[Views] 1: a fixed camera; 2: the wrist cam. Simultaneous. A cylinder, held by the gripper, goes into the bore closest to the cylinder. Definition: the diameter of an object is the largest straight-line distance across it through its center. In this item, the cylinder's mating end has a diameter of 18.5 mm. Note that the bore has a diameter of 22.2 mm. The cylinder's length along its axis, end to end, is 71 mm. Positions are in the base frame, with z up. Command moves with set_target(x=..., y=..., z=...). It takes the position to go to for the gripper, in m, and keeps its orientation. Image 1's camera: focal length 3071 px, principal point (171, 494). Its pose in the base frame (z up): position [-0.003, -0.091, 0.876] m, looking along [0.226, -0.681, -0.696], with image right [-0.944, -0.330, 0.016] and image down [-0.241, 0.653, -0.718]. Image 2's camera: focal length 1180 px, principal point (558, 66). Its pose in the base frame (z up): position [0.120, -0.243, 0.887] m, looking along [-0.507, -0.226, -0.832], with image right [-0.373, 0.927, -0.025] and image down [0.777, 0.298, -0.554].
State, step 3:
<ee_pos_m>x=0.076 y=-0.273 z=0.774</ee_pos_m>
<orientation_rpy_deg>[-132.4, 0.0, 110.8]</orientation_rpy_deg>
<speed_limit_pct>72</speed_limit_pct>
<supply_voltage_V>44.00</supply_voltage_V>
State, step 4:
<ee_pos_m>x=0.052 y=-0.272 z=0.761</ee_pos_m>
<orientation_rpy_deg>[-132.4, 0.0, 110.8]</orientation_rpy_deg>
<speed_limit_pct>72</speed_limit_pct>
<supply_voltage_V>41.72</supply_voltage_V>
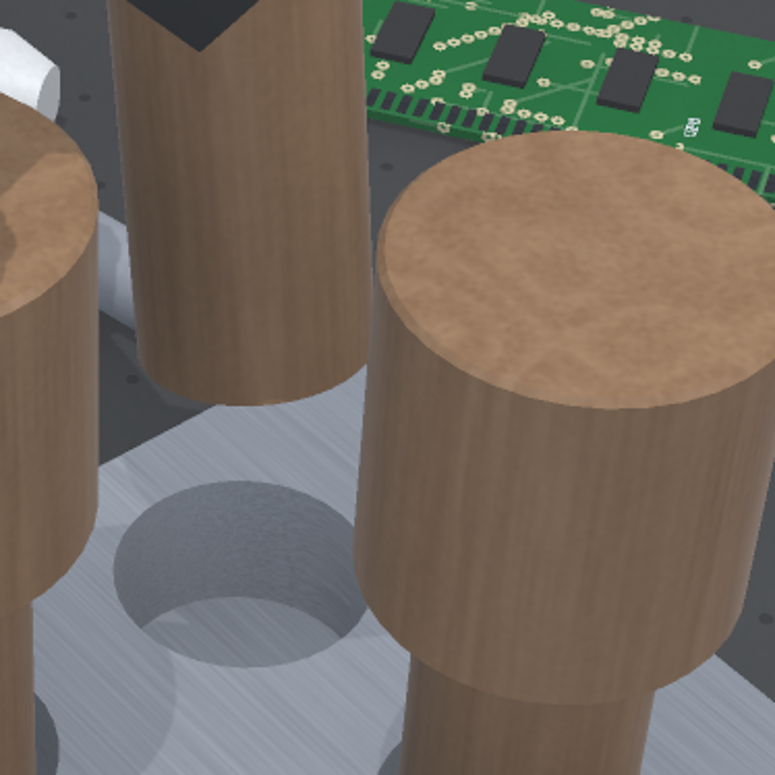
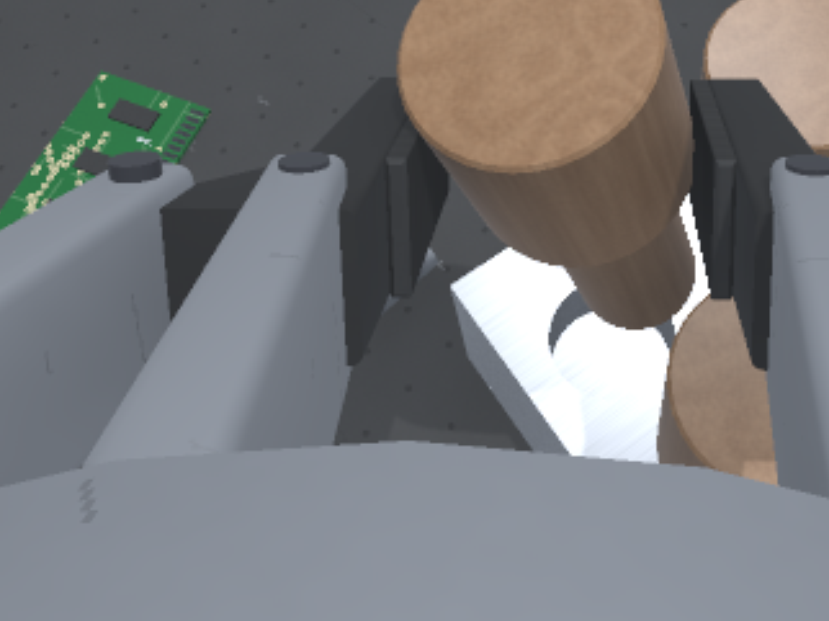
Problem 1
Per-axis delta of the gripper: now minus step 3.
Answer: x=-0.024 y=0.001 z=-0.013

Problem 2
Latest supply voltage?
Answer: 41.72 V

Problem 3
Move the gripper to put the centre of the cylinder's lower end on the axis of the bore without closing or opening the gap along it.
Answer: set_target(x=0.053, y=-0.275, z=0.761)
